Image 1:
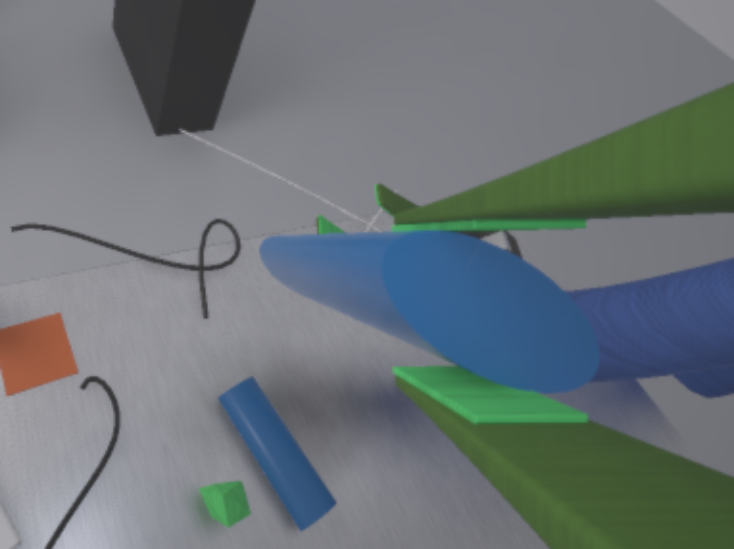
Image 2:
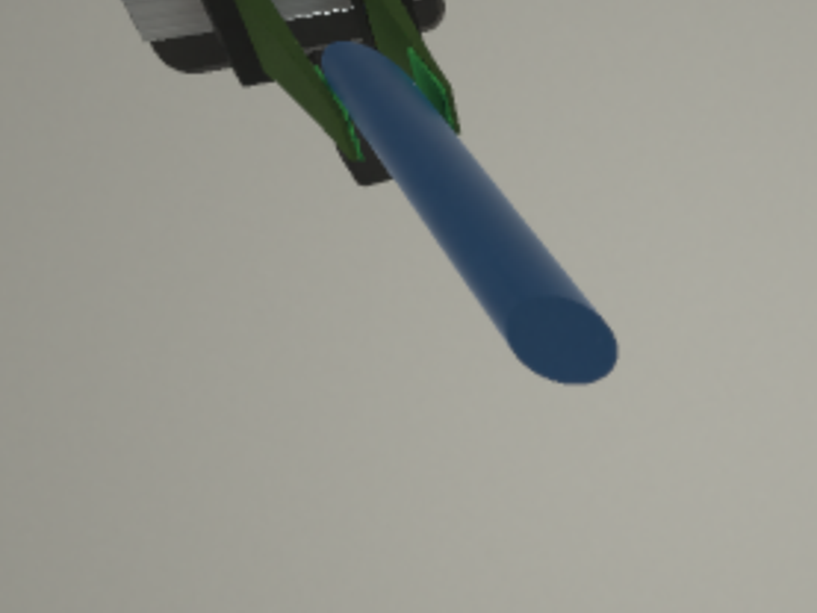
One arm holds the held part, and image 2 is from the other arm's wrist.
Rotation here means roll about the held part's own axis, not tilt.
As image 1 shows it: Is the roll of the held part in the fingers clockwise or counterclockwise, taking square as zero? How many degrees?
clockwise, 31 deg
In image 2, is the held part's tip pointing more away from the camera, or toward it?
toward
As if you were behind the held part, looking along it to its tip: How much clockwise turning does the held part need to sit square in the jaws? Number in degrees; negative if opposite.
-31
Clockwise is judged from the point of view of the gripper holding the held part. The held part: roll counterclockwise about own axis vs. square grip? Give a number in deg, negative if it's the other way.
-31
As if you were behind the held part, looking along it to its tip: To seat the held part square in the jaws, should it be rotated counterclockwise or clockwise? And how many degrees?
counterclockwise, 31 deg
